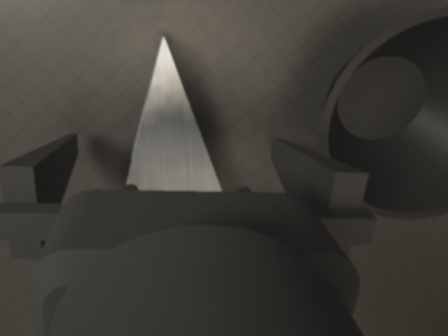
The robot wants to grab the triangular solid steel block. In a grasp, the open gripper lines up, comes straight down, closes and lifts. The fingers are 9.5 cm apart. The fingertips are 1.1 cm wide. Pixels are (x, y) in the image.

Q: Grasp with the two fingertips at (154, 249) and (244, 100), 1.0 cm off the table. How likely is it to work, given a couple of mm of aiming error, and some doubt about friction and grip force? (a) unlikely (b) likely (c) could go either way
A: a
